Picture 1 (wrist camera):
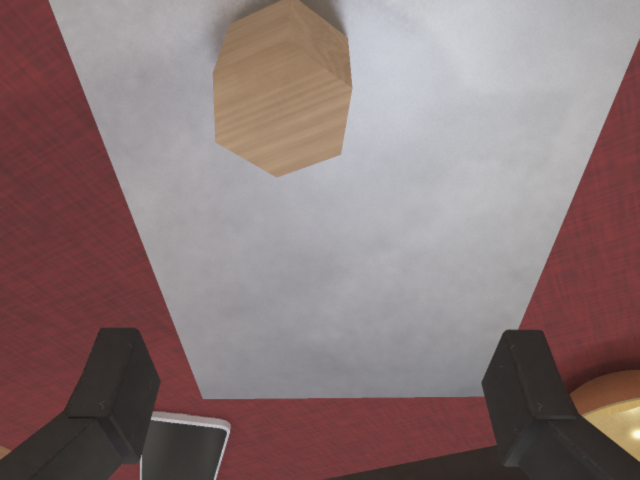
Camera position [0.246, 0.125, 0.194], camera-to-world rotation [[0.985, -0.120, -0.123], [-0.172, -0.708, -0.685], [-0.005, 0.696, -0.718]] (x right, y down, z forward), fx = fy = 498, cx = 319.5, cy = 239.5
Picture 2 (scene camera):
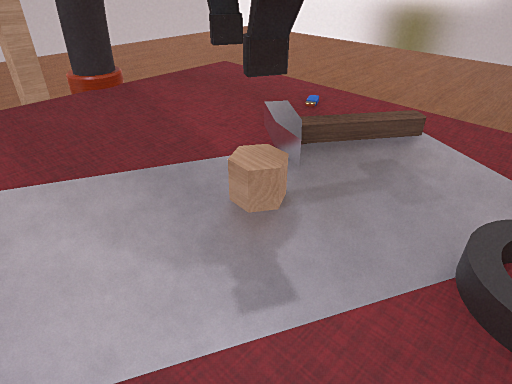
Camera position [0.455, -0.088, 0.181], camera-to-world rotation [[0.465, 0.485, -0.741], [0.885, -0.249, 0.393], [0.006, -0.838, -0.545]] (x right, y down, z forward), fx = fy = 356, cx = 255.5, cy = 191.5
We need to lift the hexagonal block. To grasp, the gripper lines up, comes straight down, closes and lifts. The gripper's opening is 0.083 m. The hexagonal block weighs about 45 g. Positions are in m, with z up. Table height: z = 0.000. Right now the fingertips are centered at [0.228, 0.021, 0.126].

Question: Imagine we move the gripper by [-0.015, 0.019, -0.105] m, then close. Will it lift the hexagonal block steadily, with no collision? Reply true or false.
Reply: true

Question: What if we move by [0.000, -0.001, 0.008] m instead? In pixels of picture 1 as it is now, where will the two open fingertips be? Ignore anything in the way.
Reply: [145, 386] and [498, 388]

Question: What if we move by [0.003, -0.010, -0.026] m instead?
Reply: [195, 296] and [476, 298]

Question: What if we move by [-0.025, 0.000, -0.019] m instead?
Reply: [84, 304] and [382, 305]

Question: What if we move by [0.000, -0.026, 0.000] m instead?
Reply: [188, 407] and [485, 409]
